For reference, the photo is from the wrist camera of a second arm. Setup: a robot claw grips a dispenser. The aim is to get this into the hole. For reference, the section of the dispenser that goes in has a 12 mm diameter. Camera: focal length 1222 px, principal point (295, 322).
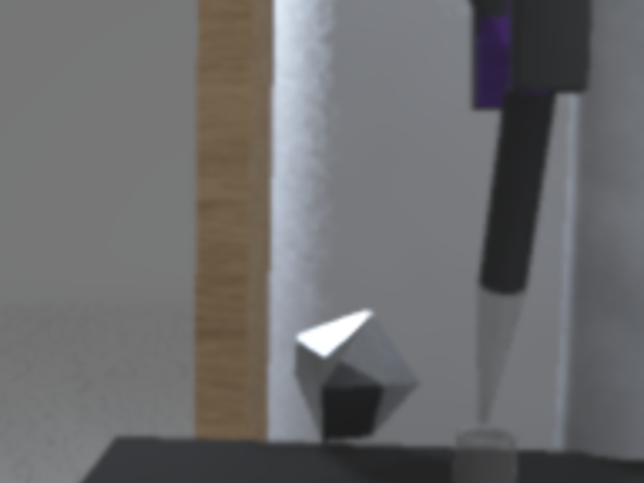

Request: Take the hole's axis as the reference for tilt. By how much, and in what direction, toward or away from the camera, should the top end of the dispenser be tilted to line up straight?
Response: 18° away from the camera
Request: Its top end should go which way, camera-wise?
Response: Away from the camera.
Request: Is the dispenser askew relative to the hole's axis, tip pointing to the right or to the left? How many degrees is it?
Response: Left, 5°
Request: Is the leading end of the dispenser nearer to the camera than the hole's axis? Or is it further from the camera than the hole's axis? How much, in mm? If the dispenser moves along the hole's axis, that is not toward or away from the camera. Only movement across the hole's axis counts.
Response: Can't tell exactly from this view: probably between 7.0 mm nearer and 8.0 mm further. A closer look or another angle would help.
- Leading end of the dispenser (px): (482, 422)
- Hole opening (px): (486, 434)
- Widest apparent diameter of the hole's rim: 48 px
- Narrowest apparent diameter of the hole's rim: 12 px
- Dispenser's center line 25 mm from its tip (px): (494, 339)
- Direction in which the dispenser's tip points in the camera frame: [-0.05, 0.88, 0.47]
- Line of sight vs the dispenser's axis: 58°
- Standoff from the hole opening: 2.1 mm
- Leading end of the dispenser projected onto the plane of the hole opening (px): (482, 429)
